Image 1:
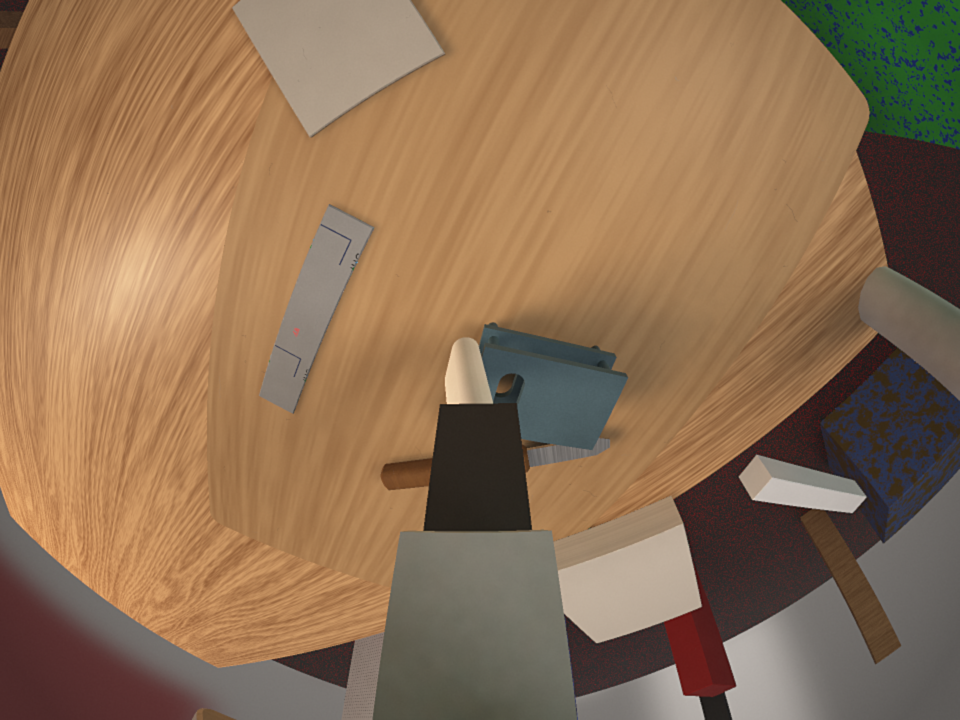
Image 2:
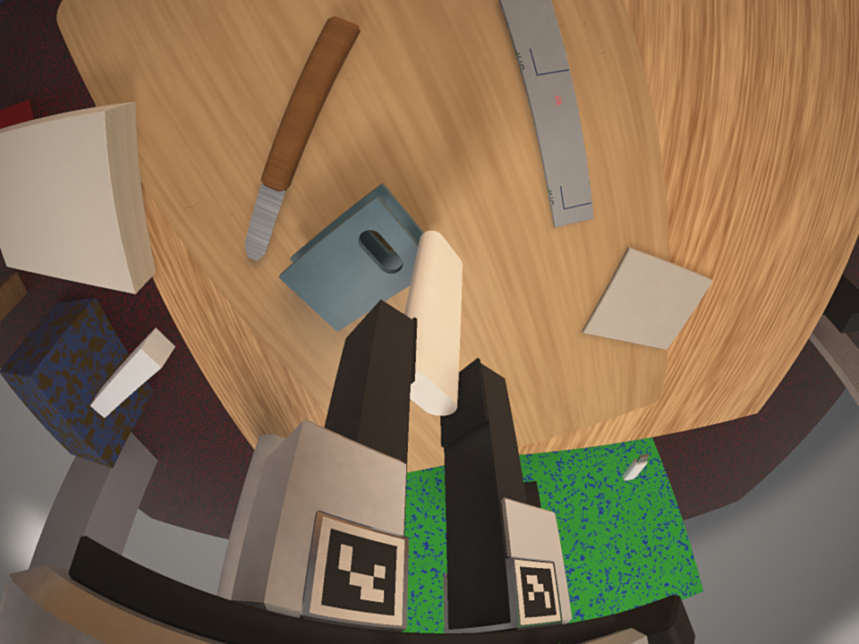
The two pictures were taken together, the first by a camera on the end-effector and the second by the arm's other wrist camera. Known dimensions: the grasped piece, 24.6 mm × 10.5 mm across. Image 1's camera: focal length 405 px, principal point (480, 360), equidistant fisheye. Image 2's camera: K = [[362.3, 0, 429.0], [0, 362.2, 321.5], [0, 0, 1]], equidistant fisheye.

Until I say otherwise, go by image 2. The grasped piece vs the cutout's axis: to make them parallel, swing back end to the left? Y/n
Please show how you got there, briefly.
Tip at (441, 253)
50 mm back along its center line: (432, 337)
If it were straight, that would be at (445, 327)
The difference has a component of 11.9 px to the left
At about 3.09 px/mm, that's 11.9 / 3.09 = 3.9 mm
Its back end leans asin(3.9 / 50) = 4° that way, so its tip points to the right
Final answer: no
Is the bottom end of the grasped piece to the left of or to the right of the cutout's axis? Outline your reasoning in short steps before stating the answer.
Tip at (441, 253), cutout at (380, 252)
Gap along the axis ≈ 4.6 mm
Pushed straight in, it lands at (441, 248)
Its miss has a component of 59.8 px to the right
Scale that way ≈ 2.26 px/mm
Offset = 59.8 / 2.26 = 26.5 mm
Final answer: right
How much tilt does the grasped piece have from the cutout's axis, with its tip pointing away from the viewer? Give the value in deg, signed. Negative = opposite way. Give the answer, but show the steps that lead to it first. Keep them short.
Tip at (441, 253)
50 mm back along its center line: (432, 337)
If it were straight, that would be at (445, 327)
The difference has a component of 11.6 px away from the viewer
At about 2.38 px/mm, that's 11.6 / 2.38 = 4.9 mm
Its back end leans asin(4.9 / 50) = 6° that way, so its tip points toward the viewer
Final answer: -6
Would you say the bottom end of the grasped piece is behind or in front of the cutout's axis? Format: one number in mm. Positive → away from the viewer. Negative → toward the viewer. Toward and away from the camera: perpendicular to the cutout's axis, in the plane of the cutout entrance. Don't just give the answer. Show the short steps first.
Image 2: tip at (441, 253), cutout at (380, 252)
Image 1: tip at (461, 364), cutout at (507, 397)
Let g be the gap along the axis, d the offset away from image 2's camera, and s the offset to the right in image 2
s ≈ 26.5 mm
In image 2 it looks -5.9 mm out along the axis: 0.48 g + 0.86 d - 0.15 s = -5.9
In image 1 it looks -14.7 mm out along the axis: 0.58 g - 0.38 d - 0.72 s = -14.7
Solving: g = 4.5 mm, d = -4.7 mm
Final answer: -4.7
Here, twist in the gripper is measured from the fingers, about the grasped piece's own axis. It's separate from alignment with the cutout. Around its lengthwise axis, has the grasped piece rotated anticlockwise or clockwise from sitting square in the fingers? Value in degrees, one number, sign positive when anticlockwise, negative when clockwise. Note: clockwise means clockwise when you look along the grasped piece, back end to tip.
-15
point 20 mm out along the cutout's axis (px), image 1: (510, 427)
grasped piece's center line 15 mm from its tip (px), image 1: (465, 385)
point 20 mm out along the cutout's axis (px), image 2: (375, 275)
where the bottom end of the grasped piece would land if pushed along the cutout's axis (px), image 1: (461, 359)
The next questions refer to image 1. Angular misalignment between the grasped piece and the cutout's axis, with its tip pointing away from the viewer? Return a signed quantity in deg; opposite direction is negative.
-1
